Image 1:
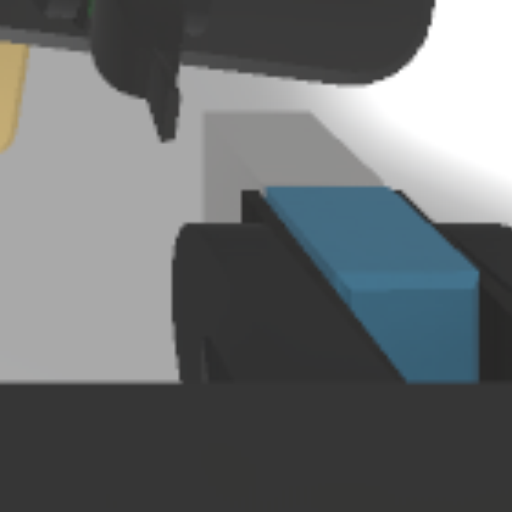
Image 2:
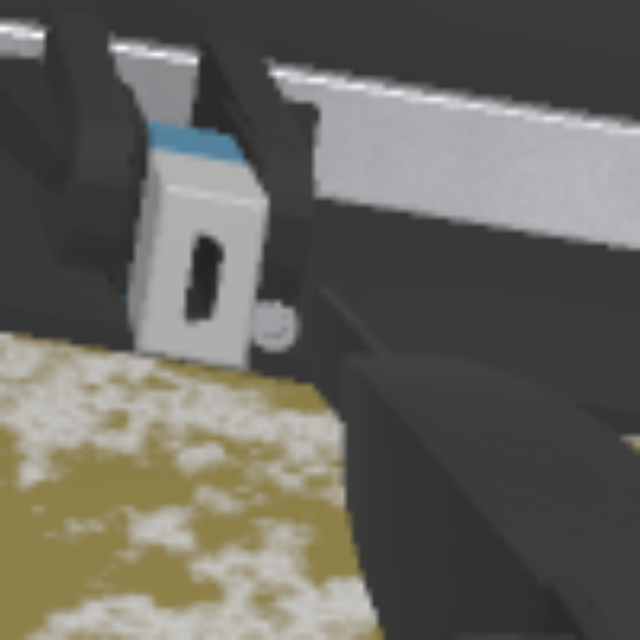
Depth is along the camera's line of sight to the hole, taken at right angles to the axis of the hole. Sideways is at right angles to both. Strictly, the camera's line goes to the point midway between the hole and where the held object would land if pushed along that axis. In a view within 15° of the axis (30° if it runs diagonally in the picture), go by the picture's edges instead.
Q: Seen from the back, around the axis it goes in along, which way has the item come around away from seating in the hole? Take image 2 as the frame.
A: Counterclockwise
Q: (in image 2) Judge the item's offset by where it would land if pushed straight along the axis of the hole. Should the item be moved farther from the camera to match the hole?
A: Yes
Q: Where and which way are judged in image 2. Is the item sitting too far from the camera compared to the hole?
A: No
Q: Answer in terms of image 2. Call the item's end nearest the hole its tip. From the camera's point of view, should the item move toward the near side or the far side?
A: Toward the far side.
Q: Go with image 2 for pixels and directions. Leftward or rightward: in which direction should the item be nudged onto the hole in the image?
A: Leftward
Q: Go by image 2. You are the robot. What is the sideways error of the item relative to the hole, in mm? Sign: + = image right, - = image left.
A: +5.4 mm
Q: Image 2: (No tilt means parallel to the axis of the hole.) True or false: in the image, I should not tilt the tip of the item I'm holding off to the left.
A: True
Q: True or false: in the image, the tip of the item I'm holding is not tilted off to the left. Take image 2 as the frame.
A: False
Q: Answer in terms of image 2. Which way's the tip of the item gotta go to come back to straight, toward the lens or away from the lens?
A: Away
